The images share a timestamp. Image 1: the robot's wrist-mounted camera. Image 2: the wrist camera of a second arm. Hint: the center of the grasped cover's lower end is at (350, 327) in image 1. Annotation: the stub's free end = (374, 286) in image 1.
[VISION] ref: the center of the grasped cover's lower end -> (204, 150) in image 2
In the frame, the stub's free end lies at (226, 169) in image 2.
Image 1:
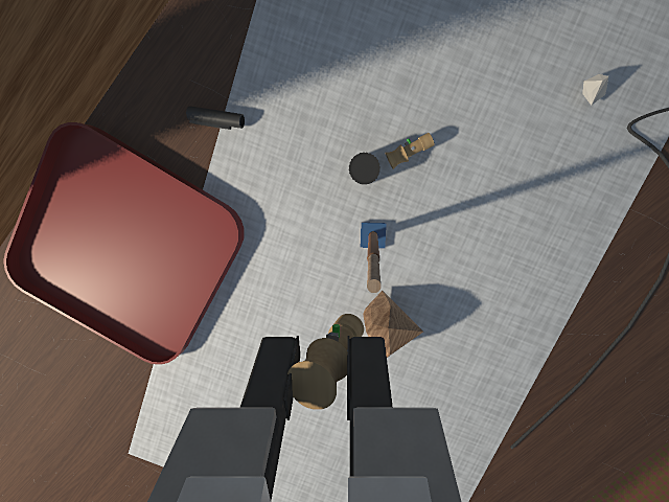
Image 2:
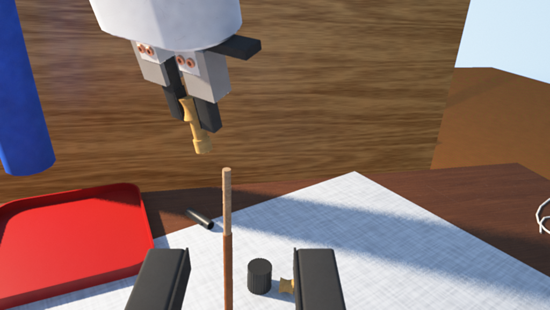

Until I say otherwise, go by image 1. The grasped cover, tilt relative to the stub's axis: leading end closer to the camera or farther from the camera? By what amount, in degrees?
Closer, 4.3°
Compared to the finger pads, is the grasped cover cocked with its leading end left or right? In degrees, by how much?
Right, 17.0°
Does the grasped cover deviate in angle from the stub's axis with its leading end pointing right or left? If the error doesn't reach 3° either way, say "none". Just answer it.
Right
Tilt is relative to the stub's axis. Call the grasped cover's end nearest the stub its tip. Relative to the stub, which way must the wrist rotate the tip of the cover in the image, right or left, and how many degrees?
Left, 13.1 degrees
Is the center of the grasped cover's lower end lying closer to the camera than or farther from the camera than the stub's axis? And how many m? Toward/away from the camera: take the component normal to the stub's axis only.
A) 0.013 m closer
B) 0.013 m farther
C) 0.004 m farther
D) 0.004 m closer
B
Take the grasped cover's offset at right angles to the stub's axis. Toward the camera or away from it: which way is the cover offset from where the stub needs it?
Away
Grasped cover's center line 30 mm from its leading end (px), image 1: (323, 367)
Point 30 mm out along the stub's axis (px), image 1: (374, 310)
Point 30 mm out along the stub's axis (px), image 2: (226, 132)
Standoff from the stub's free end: 0.017 m
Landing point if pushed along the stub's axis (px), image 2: (205, 171)
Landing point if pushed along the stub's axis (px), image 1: (352, 312)
